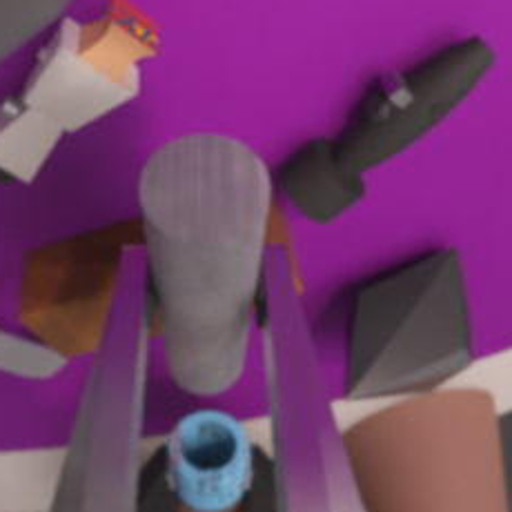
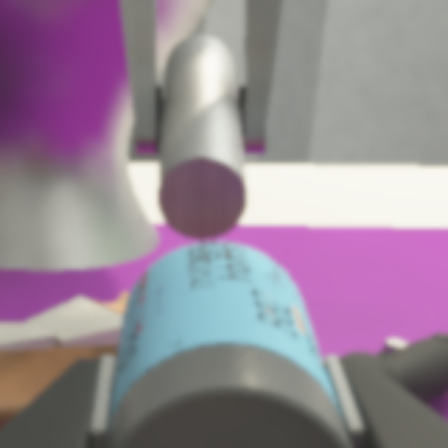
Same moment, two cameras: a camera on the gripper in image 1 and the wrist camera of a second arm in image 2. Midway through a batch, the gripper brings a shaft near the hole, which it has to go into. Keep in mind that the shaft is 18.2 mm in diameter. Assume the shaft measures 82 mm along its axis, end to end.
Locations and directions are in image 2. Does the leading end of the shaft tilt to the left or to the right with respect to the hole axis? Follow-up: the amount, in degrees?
Left, 2°
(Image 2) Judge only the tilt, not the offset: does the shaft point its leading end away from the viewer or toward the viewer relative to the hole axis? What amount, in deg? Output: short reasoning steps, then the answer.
Leading end at (202, 199)
50 mm back along its center line: (200, 111)
If it were straight, that would be at (197, 148)
The difference has a component of 37.4 px toward the viewer
At about 4.12 px/mm, that's 37.4 / 4.12 = 9.1 mm
Its back end leans asin(9.1 / 50) = 10° that way, so its leading end points away from the viewer
Answer: Away, 10°
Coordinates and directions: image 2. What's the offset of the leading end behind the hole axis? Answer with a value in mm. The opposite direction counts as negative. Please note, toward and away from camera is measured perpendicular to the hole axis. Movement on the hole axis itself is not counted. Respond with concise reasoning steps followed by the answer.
Image 2: leading end at (202, 199), hole at (213, 329)
Image 1: leading end at (205, 359), hole at (208, 445)
Let g be the gap along the axis, d the offset away from image 2's camera, and s the offset to the right in image 2
s ≈ 0.2 mm
In image 2 it looks 26.0 mm out along the axis: 0.36 g - 0.93 d = 26.0
In image 1 it looks 21.7 mm out along the axis: 0.35 g + 0.93 d - 0.12 s = 21.7
Solving: g = 67.2 mm, d = -1.9 mm
Answer: -1.9
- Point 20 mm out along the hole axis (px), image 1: (207, 423)
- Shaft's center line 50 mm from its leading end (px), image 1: (205, 279)
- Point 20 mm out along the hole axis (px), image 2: (209, 284)
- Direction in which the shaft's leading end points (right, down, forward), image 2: [-0.01, 0.49, -0.87]
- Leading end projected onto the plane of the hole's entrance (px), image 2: (214, 316)
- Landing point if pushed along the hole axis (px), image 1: (208, 450)
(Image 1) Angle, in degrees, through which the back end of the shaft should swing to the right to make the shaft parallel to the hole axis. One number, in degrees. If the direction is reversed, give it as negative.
0
